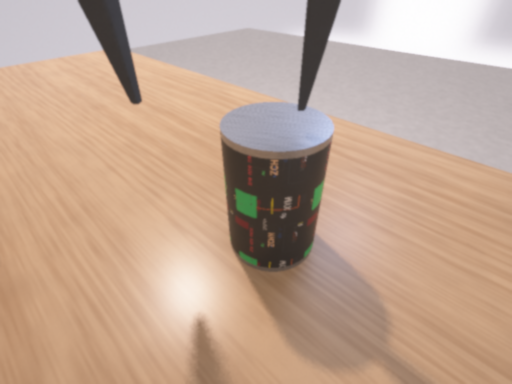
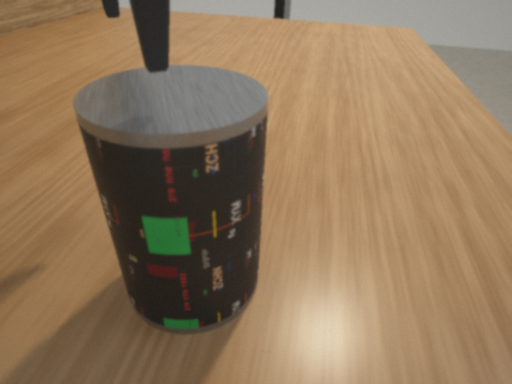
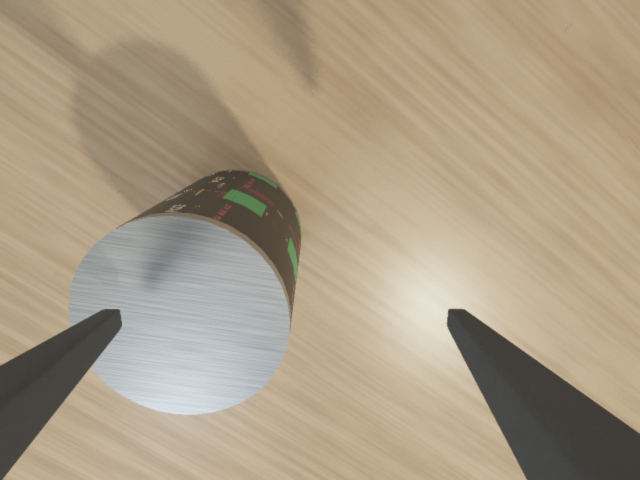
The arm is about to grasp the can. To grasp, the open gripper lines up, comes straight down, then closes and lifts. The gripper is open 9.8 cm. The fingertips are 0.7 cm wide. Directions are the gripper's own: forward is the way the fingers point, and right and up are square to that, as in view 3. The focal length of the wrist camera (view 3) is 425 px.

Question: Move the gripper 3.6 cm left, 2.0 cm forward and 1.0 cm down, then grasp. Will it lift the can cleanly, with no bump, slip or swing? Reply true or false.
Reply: true

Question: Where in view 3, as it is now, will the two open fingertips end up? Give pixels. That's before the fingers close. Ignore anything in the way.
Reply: (48, 317) and (327, 316)

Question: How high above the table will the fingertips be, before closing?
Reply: 10.3 cm
